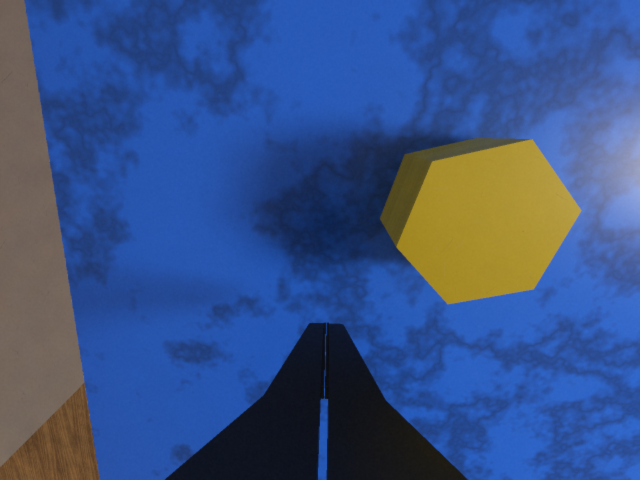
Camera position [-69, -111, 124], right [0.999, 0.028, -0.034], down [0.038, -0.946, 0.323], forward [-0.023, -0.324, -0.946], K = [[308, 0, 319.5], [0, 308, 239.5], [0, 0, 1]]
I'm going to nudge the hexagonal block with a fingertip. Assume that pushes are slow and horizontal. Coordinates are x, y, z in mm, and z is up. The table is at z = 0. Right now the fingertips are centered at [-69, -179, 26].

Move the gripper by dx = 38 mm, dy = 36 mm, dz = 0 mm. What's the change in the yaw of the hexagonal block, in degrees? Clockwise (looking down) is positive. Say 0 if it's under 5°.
0
